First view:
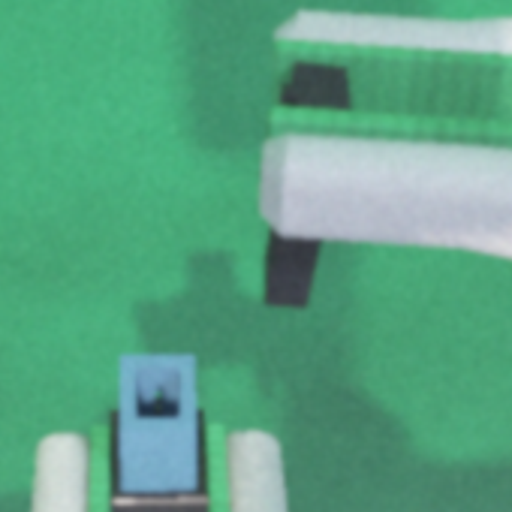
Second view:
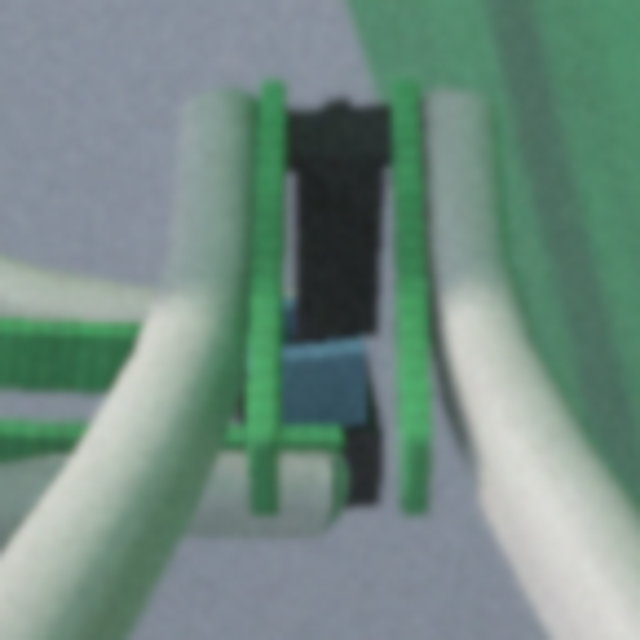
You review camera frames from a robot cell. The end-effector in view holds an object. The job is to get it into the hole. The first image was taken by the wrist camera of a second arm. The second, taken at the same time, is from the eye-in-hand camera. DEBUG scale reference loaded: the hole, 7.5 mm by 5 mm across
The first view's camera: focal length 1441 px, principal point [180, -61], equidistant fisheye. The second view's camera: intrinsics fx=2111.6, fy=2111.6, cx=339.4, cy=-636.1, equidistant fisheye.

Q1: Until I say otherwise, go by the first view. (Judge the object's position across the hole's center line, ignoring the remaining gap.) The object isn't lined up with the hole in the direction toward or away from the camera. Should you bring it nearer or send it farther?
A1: Nearer
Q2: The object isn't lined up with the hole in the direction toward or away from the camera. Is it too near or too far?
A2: Too far
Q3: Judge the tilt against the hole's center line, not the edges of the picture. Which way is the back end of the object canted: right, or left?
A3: It's canted right.
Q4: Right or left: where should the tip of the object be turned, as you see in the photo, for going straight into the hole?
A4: right
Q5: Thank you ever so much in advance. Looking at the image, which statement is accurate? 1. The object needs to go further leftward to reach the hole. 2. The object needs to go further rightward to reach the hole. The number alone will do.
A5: 1
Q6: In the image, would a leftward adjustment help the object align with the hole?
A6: Yes
